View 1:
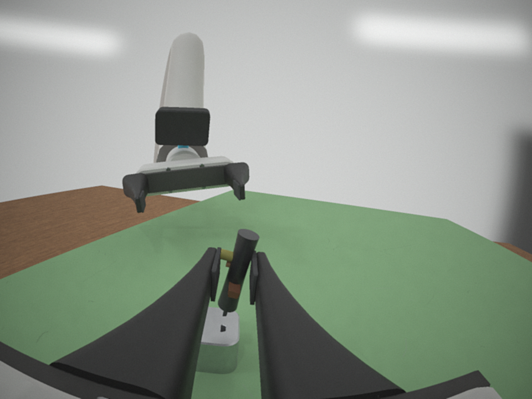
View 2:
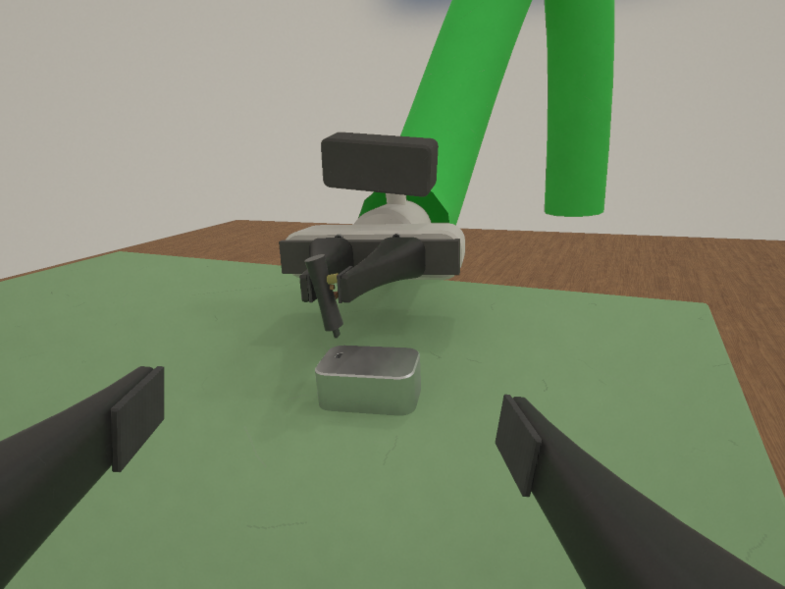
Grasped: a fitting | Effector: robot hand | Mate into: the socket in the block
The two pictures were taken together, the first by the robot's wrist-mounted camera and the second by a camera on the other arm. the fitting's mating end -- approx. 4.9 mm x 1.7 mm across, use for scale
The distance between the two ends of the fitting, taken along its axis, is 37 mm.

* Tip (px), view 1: (224, 313)
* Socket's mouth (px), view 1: (223, 328)
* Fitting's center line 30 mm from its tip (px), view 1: (243, 250)
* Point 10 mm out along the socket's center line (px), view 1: (224, 309)
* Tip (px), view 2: (337, 336)
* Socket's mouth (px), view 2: (338, 355)
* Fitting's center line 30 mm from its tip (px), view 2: (318, 272)
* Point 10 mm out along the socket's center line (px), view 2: (336, 335)
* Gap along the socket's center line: 8.8 mm
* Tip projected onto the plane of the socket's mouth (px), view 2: (338, 354)
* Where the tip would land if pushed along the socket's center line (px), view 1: (223, 330)
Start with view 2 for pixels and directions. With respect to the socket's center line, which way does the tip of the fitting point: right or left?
Right
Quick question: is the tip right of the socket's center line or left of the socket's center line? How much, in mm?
Right, 0.1 mm
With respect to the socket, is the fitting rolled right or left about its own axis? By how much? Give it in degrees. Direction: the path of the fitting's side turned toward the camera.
Unclear from this view: somewhere between 15° left and 17° right. I'd look again from closer, or from another side.
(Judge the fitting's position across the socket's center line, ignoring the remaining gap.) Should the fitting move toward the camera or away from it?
toward
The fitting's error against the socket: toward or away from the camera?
Away
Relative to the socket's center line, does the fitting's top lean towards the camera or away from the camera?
Away
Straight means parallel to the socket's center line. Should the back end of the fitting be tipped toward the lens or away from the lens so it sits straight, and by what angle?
Toward the lens, 4°
